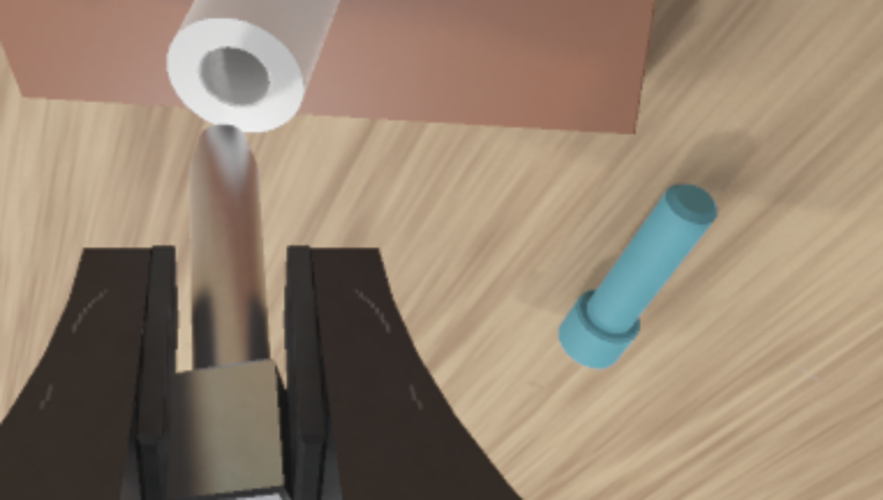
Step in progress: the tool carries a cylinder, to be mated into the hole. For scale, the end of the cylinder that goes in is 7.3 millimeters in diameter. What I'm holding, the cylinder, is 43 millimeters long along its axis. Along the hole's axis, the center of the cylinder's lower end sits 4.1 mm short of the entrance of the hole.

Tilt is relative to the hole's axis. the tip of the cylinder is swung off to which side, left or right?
left
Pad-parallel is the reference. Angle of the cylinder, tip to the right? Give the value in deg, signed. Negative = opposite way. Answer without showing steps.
-2
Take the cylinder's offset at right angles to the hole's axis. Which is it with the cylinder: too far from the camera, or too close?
Too far from the camera, 5.1 mm.
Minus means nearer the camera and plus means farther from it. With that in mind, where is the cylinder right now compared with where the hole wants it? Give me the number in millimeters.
+5.1 mm
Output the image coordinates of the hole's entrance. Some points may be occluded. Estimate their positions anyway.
[234, 77]
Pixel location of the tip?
[222, 139]
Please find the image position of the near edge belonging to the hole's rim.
[245, 52]
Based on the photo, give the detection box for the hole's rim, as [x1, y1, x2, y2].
[200, 48, 269, 106]
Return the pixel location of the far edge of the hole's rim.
[223, 102]
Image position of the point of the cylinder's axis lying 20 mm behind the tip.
[228, 294]
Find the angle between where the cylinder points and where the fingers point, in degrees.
12
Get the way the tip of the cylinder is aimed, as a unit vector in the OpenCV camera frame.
[-0.03, -0.80, 0.60]
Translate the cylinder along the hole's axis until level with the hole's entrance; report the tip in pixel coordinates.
[233, 115]
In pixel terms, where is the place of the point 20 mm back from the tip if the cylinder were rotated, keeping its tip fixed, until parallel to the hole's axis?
[161, 277]
